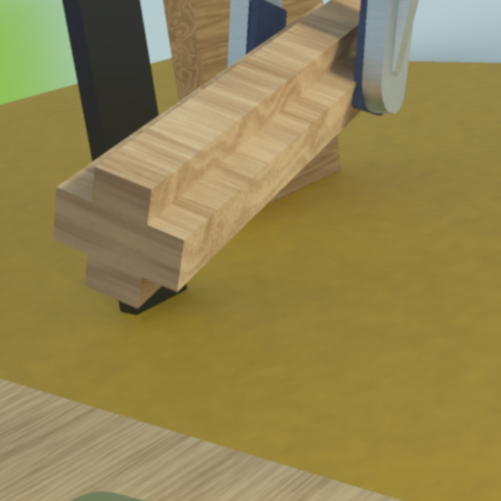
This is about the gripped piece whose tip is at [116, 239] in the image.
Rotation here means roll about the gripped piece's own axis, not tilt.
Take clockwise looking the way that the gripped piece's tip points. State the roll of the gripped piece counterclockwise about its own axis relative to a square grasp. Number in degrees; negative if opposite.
19
